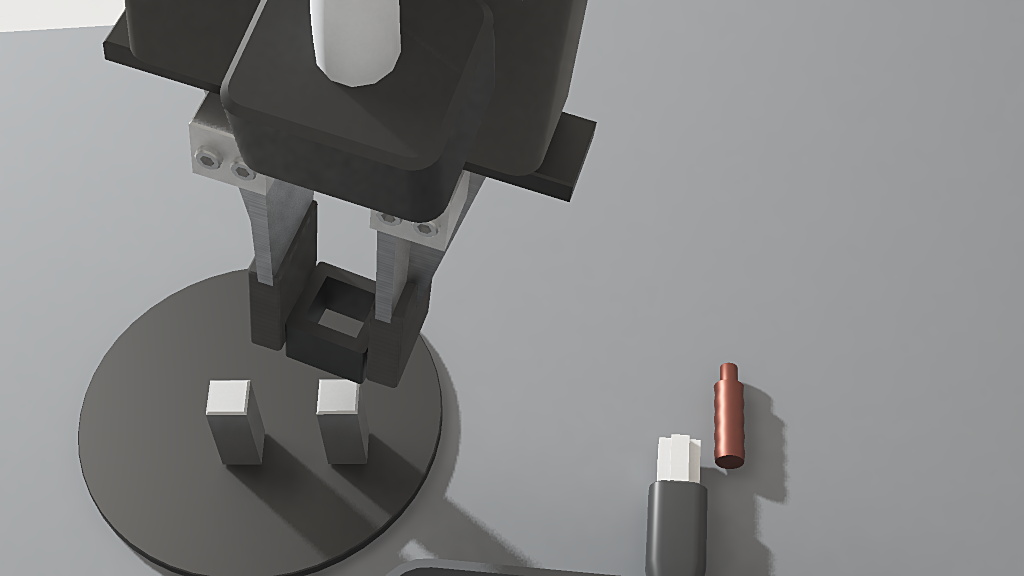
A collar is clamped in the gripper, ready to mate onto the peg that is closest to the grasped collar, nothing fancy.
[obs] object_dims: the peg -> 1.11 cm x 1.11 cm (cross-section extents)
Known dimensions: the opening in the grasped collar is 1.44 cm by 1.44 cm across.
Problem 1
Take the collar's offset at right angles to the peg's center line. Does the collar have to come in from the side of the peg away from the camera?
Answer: Yes
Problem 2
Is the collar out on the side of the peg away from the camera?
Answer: Yes
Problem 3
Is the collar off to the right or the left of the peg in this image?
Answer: The right
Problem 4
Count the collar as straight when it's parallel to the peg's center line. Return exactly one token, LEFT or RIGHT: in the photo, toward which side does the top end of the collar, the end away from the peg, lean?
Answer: RIGHT
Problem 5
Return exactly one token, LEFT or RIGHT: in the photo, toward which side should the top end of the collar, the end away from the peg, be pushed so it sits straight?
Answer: LEFT
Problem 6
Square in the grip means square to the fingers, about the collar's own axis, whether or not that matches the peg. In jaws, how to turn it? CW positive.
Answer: -3.4°
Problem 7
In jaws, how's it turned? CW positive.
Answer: +3.4°
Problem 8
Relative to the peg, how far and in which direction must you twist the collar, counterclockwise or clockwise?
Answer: Twist it 20.1° counterclockwise.
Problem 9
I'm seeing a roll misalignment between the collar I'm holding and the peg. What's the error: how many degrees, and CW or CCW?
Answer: 20.1° CW
